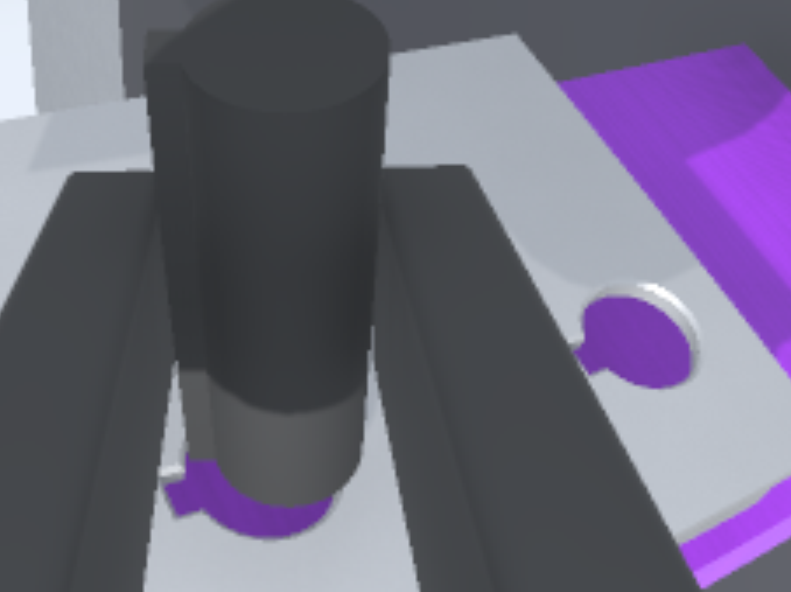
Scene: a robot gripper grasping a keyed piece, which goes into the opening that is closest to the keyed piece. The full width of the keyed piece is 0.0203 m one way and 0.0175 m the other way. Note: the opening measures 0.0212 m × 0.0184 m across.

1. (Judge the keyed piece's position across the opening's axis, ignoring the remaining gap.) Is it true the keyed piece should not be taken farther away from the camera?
Yes
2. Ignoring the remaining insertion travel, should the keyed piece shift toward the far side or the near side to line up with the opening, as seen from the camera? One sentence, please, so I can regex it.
It should shift toward the near side.
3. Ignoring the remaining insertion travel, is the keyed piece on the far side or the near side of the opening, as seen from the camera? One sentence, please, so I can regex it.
It is on the far side.
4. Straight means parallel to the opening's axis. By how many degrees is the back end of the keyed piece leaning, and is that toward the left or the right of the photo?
11°, toward the left.
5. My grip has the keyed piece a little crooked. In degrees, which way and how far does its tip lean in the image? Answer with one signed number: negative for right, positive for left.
-11°
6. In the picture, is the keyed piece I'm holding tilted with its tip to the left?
No
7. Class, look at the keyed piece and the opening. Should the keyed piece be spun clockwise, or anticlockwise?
anticlockwise
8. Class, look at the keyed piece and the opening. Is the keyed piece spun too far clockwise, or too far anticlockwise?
clockwise
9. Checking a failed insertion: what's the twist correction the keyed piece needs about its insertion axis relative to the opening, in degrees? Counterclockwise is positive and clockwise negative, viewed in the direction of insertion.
24°
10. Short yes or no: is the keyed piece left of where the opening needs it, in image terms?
No
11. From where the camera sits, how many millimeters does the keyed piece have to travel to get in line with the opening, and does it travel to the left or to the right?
1.9 mm, to the left
